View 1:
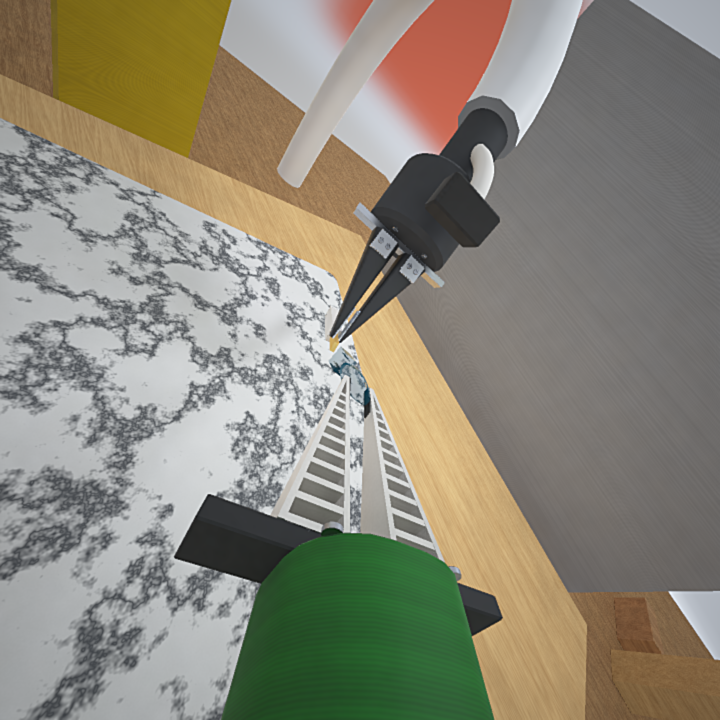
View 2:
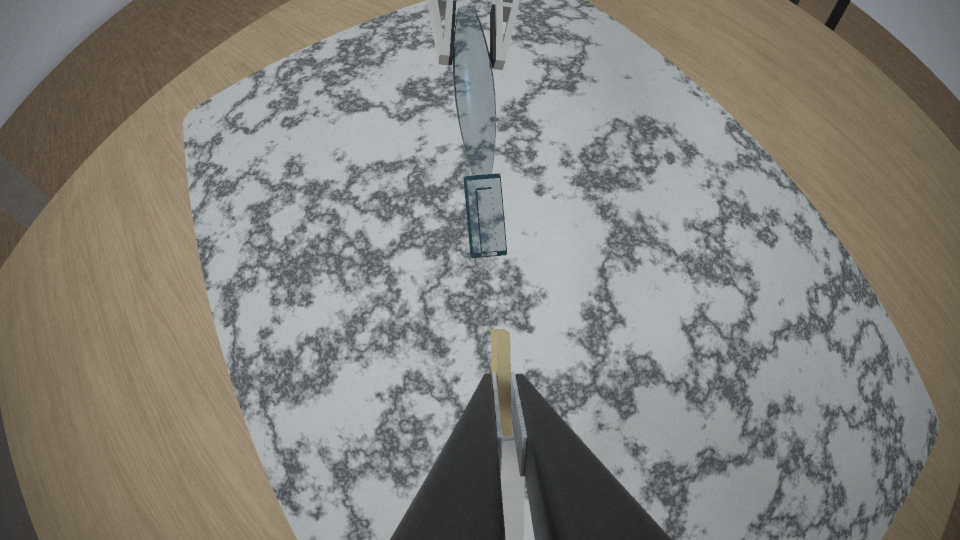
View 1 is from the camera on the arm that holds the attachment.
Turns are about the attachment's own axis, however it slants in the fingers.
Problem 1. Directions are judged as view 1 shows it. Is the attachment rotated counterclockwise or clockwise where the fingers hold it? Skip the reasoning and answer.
Clockwise
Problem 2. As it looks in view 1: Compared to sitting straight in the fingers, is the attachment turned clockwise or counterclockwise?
Clockwise
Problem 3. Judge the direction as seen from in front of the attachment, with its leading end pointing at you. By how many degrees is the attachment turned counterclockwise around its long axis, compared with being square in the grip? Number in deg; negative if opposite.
10
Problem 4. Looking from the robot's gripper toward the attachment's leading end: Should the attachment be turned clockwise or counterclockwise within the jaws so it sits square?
Counterclockwise
